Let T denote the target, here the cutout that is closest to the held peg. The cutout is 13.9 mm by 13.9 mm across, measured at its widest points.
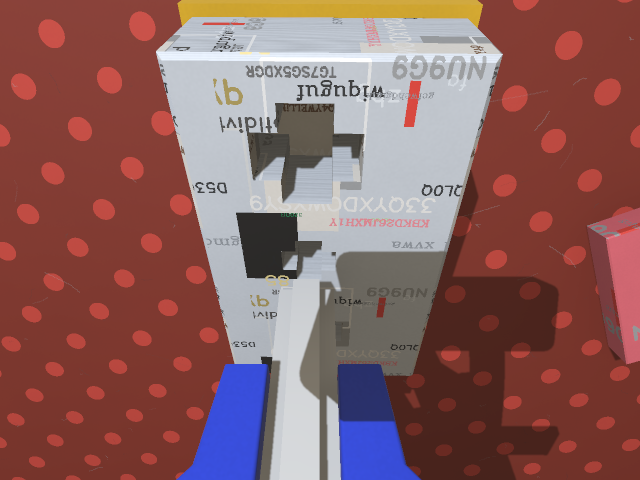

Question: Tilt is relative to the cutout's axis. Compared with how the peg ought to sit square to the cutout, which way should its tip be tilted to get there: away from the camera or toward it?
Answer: Toward it
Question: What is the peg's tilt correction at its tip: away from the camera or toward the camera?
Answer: The tip needs 2° toward the camera.
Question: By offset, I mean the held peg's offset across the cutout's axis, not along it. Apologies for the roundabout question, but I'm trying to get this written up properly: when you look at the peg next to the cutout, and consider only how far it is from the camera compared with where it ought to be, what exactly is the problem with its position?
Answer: It's too far from the camera
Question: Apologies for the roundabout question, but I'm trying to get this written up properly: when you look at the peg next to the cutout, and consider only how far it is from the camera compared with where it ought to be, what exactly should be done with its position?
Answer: Move it closer to the camera
